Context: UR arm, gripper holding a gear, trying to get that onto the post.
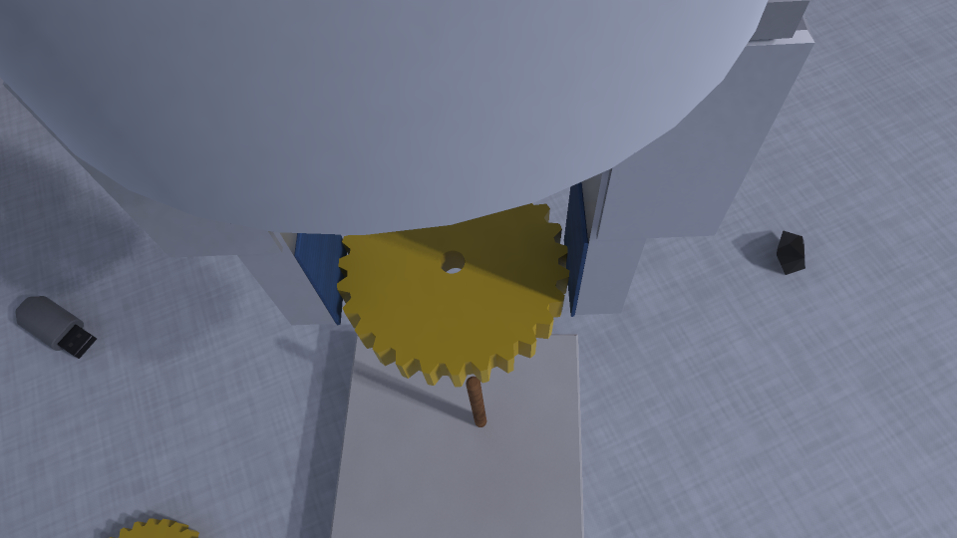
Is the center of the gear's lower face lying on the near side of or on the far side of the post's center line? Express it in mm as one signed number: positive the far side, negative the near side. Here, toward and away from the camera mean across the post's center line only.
1.6
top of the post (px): (472, 382)
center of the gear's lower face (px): (455, 278)
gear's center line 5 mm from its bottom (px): (453, 269)
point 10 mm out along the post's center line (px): (471, 373)
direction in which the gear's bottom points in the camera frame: [0.05, 0.44, 0.90]
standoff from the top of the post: 77.8 mm
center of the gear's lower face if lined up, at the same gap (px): (453, 285)
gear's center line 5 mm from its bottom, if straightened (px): (453, 269)
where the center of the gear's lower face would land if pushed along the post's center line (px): (474, 377)
